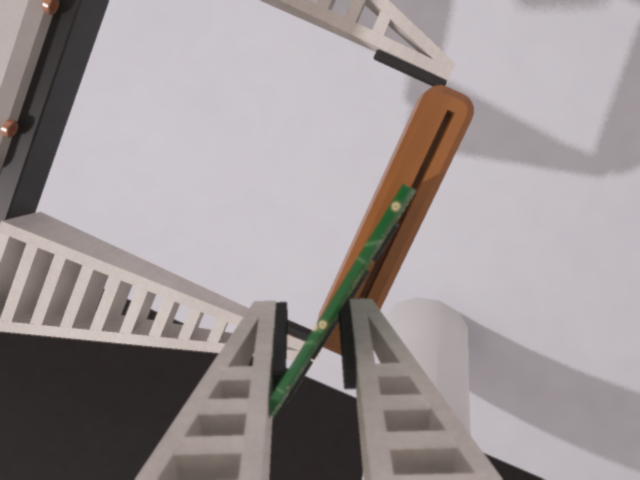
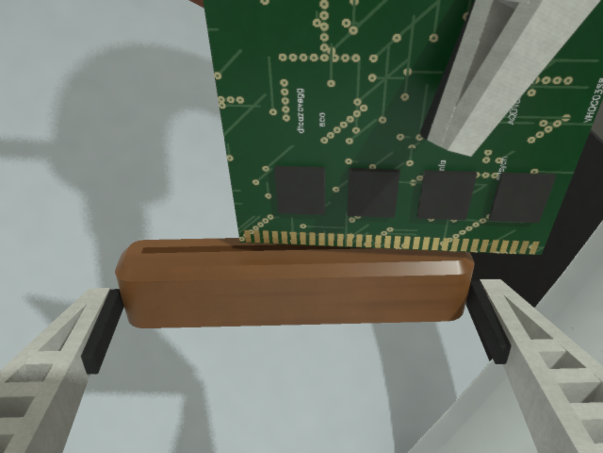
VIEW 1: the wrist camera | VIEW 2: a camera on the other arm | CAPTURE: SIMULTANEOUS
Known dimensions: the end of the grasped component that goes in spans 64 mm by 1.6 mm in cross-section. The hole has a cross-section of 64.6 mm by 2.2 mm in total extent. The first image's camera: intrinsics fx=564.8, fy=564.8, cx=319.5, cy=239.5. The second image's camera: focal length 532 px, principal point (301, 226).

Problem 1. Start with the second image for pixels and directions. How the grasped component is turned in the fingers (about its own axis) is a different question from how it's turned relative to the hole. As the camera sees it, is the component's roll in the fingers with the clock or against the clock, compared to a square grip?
with the clock

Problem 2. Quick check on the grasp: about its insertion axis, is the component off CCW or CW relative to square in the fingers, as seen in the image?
CW

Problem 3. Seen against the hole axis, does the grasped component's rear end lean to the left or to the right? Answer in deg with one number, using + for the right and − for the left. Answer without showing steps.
-1

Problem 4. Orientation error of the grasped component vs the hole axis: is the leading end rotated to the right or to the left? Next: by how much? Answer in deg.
Right, 1°

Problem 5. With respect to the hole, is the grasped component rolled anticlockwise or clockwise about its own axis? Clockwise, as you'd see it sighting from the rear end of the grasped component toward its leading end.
Clockwise

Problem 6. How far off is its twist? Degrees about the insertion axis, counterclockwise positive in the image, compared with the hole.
-7

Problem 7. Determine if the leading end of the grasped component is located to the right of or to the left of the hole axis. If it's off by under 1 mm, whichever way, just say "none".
Right

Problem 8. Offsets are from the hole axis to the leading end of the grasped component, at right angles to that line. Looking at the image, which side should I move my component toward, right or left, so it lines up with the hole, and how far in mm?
Left, 22 mm

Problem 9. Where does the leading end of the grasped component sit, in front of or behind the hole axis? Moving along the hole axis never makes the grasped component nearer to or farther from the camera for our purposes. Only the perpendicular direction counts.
In front

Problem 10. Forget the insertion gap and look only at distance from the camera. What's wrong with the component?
Too close to the camera.

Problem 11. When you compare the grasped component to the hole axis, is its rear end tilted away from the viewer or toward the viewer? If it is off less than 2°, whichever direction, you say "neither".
Toward

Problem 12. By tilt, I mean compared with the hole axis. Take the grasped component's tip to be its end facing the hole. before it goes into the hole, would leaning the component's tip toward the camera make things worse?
no
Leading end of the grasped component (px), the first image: (350, 290)
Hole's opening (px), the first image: (398, 223)
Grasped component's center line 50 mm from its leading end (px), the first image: (316, 335)
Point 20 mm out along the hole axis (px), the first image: (404, 234)
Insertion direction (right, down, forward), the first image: [0.06, -0.16, 0.98]
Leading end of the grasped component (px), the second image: (386, 246)
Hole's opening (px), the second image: (286, 247)
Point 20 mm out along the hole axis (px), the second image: (283, 168)
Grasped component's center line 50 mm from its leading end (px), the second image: (412, 13)
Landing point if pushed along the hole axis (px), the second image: (385, 256)
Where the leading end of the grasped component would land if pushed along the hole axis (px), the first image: (351, 287)
